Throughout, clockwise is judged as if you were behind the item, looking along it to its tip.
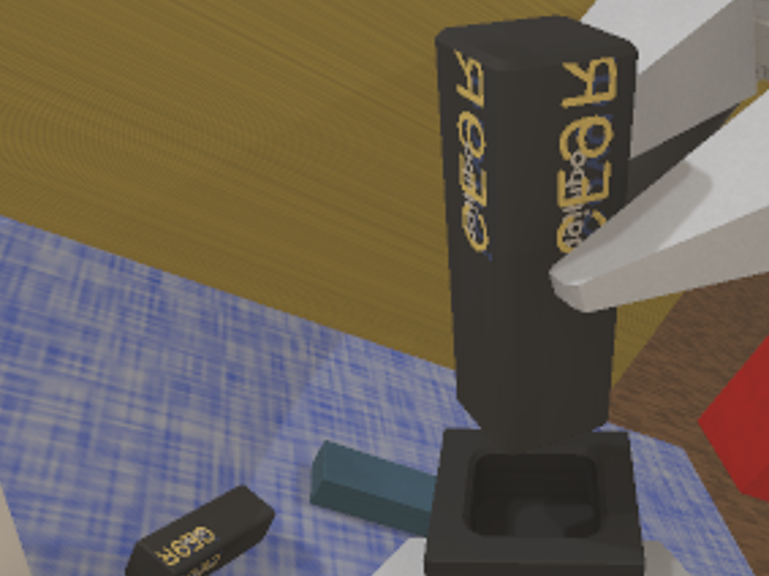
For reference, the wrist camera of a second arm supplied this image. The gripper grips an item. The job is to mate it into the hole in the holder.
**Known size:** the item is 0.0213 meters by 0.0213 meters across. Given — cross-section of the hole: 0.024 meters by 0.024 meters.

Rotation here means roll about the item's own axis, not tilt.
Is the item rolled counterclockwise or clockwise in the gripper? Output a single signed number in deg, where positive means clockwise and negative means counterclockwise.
+5
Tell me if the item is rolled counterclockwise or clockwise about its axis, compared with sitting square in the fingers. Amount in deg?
clockwise, 5°
